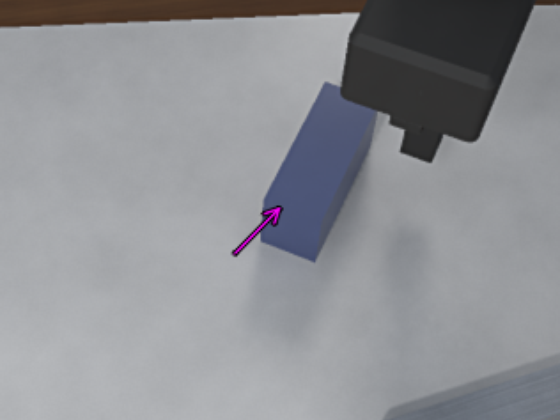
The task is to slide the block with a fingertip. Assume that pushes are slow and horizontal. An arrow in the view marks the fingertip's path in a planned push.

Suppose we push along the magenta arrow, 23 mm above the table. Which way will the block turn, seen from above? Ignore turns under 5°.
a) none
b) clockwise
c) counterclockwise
a
